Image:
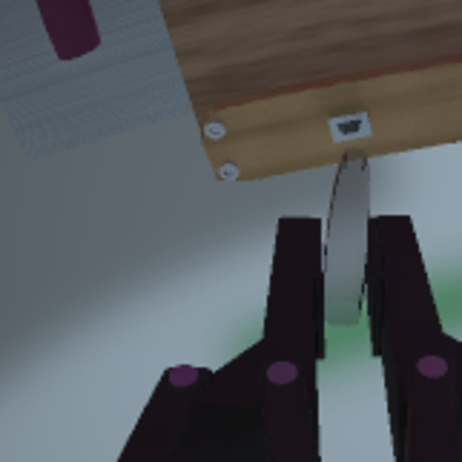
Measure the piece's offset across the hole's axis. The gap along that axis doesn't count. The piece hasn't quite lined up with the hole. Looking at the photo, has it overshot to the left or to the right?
It has overshot to the right.
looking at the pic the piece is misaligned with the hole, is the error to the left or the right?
to the right
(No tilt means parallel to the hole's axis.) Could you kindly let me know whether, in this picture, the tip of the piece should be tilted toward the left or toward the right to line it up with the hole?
The tip should be tilted toward the left.
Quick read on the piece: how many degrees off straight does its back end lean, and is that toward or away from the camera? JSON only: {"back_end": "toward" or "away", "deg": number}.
{"back_end": "toward", "deg": 3}
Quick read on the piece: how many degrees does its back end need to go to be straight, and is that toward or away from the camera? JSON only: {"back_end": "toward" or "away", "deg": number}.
{"back_end": "away", "deg": 3}
